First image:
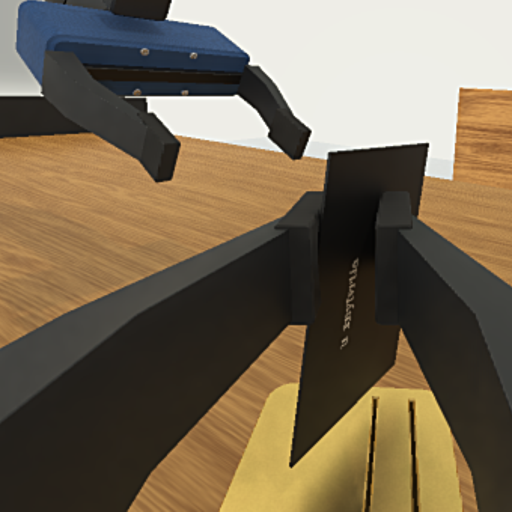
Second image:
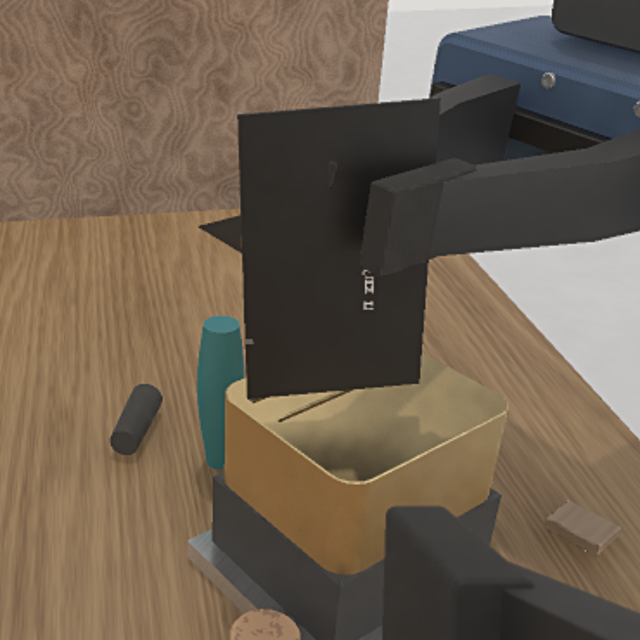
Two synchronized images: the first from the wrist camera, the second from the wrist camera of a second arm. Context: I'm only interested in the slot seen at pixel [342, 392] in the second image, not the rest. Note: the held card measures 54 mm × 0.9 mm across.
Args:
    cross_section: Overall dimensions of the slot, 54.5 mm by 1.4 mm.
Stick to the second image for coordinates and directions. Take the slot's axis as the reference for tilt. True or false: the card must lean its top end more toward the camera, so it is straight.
True
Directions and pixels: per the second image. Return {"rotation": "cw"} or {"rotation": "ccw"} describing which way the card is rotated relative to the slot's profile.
{"rotation": "cw"}
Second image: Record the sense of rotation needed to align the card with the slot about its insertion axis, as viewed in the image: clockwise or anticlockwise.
anticlockwise
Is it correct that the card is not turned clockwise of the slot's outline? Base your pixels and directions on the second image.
No
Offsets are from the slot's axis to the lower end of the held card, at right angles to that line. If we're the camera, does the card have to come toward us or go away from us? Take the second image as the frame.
away from us
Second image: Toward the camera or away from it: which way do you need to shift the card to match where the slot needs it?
Away
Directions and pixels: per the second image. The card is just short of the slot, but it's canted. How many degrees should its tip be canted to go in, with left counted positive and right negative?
+4°
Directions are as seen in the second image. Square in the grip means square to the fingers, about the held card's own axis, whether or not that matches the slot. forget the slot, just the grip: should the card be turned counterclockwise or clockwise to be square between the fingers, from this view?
counterclockwise
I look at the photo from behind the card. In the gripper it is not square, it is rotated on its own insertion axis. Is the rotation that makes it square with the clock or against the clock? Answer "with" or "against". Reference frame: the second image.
against
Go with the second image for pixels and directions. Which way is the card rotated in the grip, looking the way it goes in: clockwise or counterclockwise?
clockwise
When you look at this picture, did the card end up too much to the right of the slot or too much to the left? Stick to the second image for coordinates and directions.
left
